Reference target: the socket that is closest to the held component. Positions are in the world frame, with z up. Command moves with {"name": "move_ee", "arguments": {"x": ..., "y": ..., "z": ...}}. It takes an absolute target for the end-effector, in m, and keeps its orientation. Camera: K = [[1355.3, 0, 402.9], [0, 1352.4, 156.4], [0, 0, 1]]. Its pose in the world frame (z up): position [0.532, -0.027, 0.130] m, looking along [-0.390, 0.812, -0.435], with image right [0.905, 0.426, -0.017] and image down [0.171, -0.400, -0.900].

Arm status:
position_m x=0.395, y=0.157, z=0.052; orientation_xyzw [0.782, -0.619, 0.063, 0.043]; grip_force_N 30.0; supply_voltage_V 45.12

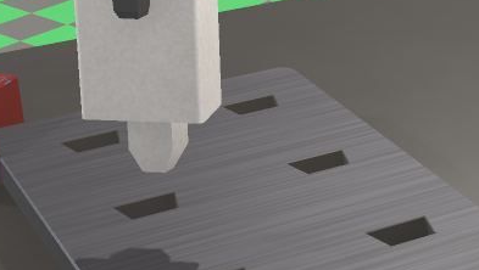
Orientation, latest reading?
[0.782, -0.619, 0.063, 0.043]
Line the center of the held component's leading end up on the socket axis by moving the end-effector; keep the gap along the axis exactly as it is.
{"name": "move_ee", "arguments": {"x": 0.389, "y": 0.161, "z": 0.052}}
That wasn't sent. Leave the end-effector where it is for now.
{"name": "move_ee", "arguments": {"x": 0.395, "y": 0.157, "z": 0.052}}
